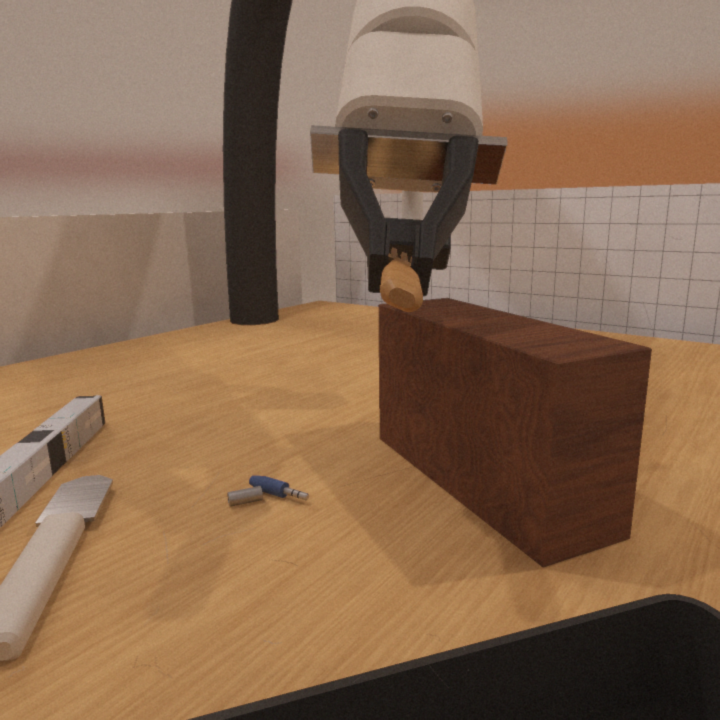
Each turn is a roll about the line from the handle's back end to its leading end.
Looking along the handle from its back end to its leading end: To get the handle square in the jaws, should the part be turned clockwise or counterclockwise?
clockwise
